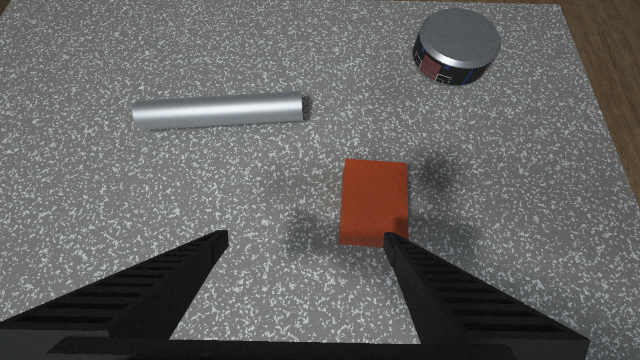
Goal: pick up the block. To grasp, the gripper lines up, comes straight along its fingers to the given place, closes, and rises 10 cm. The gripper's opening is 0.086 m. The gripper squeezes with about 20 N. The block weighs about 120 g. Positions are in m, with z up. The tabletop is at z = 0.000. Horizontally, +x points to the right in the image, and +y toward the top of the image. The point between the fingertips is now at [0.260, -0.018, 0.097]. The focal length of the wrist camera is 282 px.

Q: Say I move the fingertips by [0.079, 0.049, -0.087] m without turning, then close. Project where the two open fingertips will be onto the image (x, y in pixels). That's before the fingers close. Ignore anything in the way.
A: [352, 201] and [448, 202]

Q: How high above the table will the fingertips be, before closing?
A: 0.010 m

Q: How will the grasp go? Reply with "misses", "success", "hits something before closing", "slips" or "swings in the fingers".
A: hits something before closing

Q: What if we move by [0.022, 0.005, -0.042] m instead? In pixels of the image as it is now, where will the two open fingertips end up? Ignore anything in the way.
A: [278, 241] and [401, 243]

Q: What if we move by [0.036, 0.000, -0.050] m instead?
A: [300, 250] and [420, 252]
